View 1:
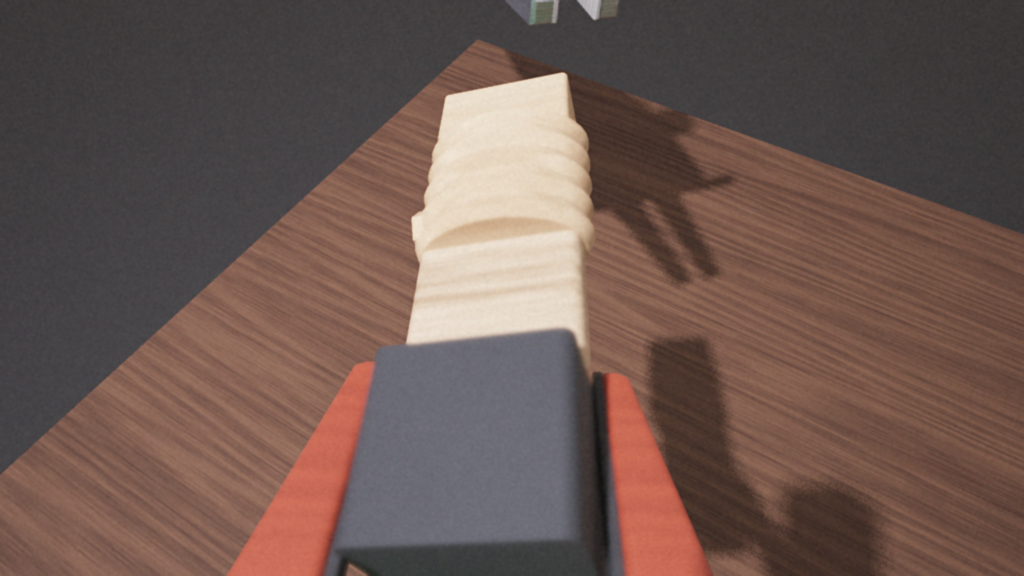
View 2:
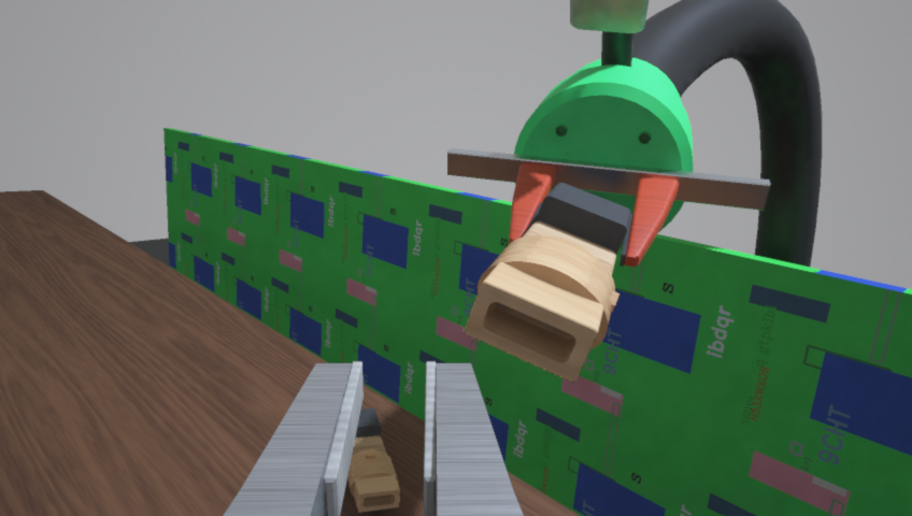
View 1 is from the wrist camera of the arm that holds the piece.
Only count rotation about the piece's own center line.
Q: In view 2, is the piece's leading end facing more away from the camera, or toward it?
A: toward
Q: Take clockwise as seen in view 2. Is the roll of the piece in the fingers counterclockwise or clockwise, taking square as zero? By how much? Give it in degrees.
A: clockwise, 15 degrees
